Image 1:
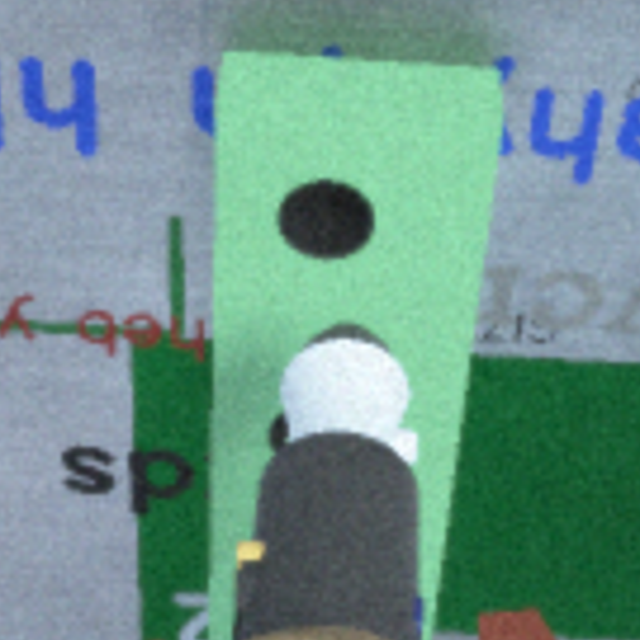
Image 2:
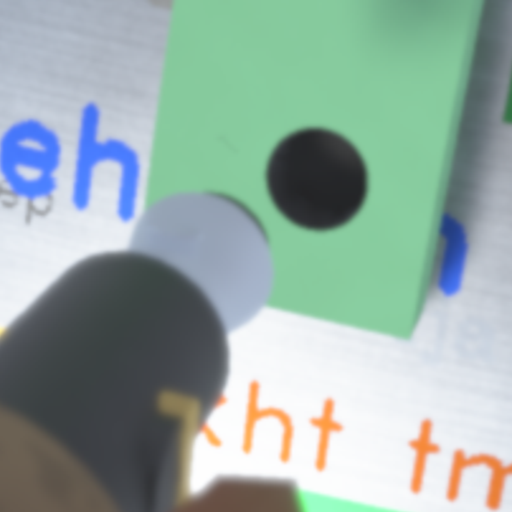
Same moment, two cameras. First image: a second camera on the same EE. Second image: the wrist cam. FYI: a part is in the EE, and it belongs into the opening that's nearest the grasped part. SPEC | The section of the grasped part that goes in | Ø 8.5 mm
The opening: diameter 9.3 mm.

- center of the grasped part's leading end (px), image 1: [347, 347]
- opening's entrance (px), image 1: [326, 220]
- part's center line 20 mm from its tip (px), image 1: [339, 485]
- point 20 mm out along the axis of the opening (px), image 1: [319, 345]
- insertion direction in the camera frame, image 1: [0.00, -0.62, 0.78]
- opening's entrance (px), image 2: [316, 179]
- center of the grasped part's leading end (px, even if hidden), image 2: [226, 232]
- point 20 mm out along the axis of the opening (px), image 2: [259, 235]
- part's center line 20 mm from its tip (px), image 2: [140, 338]
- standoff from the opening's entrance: 20.4 mm
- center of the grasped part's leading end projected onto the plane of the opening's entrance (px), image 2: [290, 176]
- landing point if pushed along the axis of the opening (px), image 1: [351, 220]
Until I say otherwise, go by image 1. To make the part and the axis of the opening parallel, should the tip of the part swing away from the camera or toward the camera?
toward
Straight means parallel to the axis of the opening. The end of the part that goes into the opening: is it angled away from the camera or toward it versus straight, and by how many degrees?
Away from the camera, 5.0°
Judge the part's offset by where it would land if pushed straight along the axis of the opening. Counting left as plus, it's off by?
-2.5 mm
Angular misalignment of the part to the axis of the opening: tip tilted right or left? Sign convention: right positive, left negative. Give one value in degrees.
1.1
